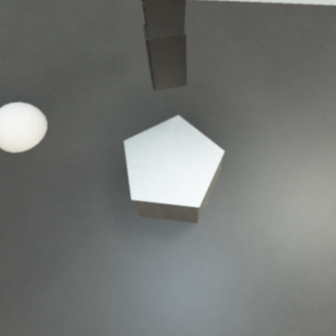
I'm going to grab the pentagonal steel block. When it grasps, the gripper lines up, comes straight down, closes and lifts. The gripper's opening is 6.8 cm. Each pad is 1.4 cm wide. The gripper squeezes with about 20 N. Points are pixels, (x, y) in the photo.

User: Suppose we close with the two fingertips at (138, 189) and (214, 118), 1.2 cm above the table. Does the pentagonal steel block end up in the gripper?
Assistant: No.
